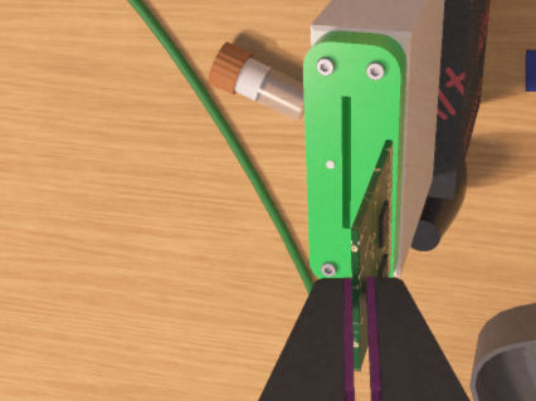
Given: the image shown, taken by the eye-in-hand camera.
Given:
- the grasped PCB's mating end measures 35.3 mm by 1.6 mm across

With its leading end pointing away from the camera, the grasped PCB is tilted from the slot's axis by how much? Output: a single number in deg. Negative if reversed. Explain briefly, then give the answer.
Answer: If it were straight, the grasped PCB would be seen about 33° from end-on
It's seen about 34° from end-on
Its tail end leans 34 - 33 = 1° farther from the camera, so its leading end points closer to the camera
Answer: -1
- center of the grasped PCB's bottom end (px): (388,207)
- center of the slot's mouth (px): (346,165)
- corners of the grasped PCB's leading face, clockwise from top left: (386,139), (393,139), (390,269), (384,269)
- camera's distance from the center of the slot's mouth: 19.3 cm
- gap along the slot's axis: 9.5 mm
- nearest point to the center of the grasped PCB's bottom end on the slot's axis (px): (336,185)
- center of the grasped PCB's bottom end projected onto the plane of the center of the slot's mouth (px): (396,187)
